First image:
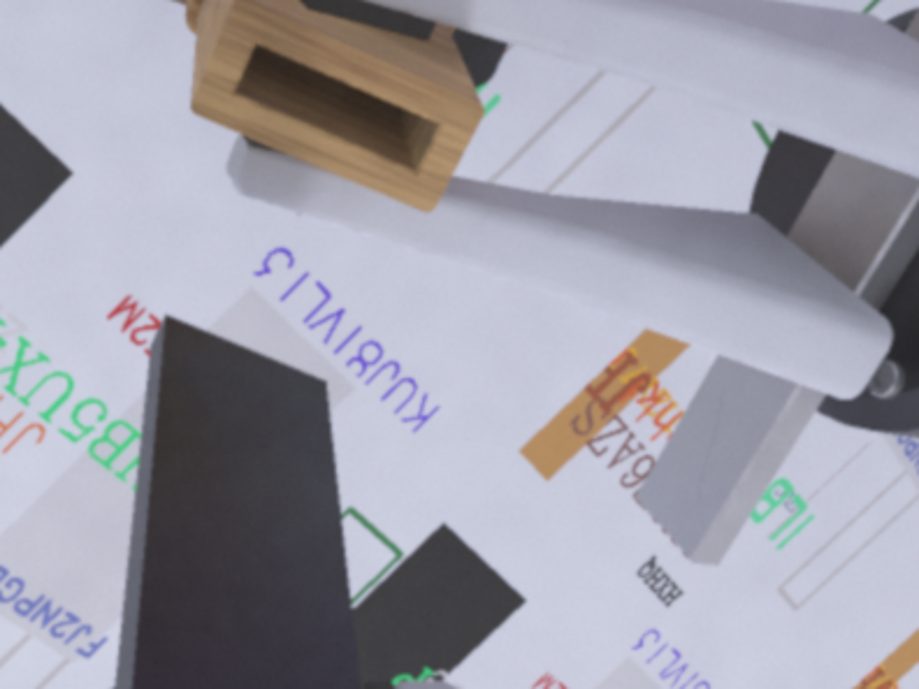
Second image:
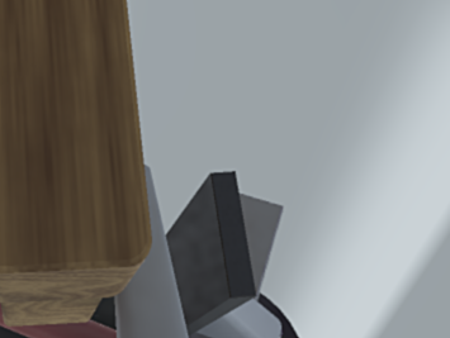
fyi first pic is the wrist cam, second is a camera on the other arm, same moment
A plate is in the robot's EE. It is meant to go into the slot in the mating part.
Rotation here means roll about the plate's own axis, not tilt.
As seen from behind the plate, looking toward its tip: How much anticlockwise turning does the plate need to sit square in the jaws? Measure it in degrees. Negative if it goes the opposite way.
26
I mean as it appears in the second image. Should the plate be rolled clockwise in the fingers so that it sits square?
yes
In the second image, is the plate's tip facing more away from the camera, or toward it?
toward
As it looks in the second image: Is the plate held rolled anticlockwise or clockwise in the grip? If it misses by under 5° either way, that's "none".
anticlockwise
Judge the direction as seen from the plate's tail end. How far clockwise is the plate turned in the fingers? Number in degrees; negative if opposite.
26
